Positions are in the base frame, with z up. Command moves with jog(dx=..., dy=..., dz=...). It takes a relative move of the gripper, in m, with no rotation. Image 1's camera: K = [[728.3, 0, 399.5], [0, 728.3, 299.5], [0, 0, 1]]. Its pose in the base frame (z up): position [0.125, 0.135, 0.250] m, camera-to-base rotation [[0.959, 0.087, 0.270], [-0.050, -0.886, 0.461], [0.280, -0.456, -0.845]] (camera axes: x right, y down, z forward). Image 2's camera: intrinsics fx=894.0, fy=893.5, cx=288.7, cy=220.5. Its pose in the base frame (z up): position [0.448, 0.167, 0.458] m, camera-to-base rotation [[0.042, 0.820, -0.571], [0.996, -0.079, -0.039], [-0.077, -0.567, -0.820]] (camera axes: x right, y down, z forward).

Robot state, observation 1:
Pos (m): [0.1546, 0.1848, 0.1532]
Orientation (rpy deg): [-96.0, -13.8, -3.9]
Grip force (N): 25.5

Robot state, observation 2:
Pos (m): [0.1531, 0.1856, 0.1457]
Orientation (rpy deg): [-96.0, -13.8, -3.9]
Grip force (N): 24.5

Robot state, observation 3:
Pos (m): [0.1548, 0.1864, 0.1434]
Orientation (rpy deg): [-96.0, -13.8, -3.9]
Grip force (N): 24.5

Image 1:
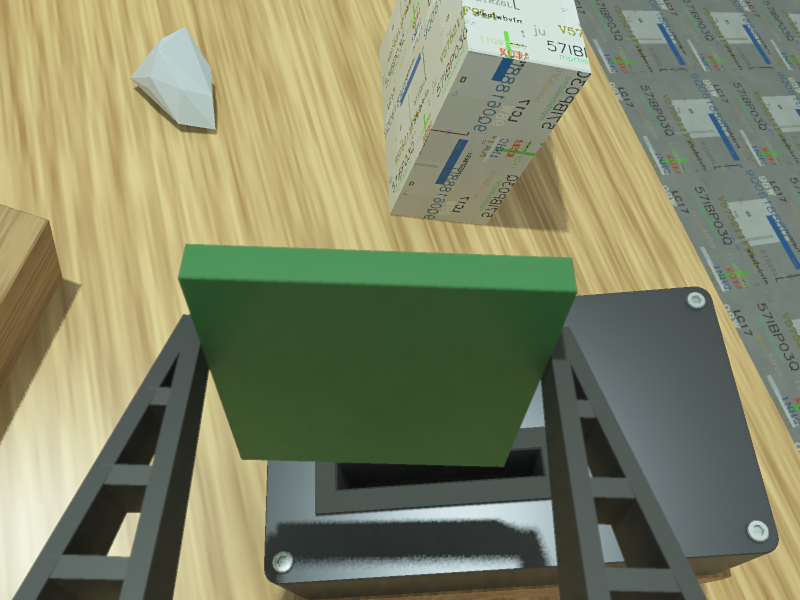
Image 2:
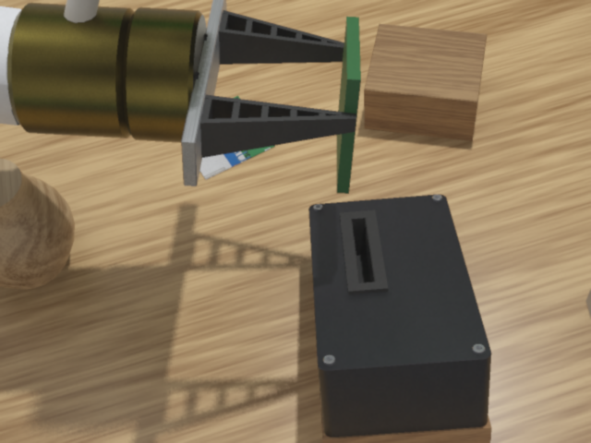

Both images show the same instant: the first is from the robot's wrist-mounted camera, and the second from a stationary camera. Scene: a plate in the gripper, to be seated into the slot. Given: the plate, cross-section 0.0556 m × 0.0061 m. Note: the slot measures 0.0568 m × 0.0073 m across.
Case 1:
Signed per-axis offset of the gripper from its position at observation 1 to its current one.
[0.0002, 0.0016, -0.0098]
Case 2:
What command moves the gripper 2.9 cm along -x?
jog(dx=-0.0290, dy=0.0000, dz=0.0000)
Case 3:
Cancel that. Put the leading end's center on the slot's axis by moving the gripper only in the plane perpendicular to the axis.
jog(dx=0.0124, dy=0.0071, dz=0.0047)
